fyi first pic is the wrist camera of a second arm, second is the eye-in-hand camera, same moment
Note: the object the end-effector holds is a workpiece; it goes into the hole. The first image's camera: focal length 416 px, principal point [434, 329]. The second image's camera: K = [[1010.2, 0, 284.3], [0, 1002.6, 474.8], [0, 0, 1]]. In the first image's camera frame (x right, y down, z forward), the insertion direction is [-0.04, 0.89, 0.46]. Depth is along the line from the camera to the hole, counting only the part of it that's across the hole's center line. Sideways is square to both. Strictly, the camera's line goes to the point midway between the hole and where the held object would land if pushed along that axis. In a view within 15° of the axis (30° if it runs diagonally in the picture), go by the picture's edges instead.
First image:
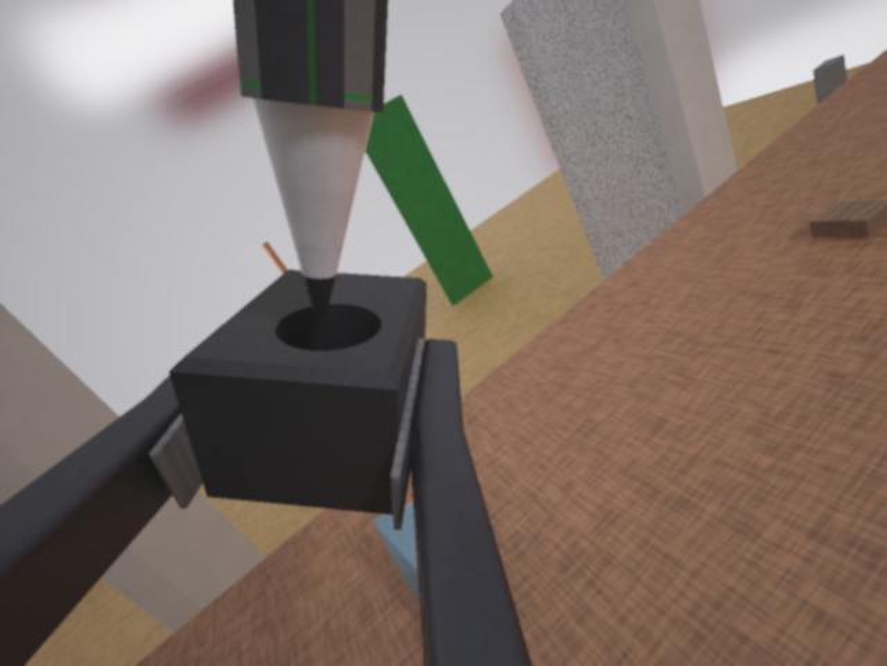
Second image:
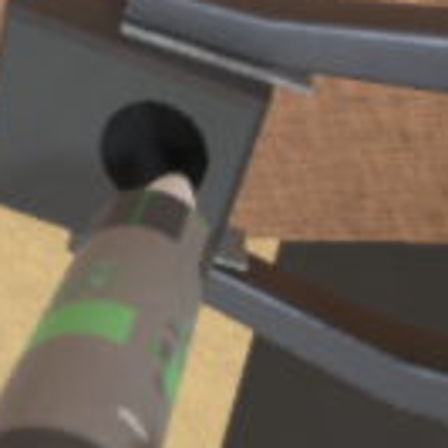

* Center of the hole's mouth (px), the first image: [329, 324]
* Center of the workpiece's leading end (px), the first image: [320, 316]
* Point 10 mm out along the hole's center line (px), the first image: [325, 270]
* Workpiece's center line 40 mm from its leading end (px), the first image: [312, 3]
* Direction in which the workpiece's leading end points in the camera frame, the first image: [-0.10, 0.88, 0.46]
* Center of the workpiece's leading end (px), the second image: [180, 174]
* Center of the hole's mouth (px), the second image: [154, 155]
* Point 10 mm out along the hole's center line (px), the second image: [143, 180]
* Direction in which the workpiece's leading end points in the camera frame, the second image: [0.05, -0.59, 0.81]
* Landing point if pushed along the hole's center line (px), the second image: [184, 164]
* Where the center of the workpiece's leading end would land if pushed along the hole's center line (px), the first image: [322, 339]
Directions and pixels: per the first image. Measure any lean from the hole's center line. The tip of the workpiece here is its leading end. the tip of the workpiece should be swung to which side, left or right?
right
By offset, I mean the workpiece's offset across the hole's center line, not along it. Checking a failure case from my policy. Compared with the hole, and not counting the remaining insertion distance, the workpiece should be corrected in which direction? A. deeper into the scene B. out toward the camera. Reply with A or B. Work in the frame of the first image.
A
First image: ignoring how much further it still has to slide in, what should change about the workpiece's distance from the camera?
make it farther
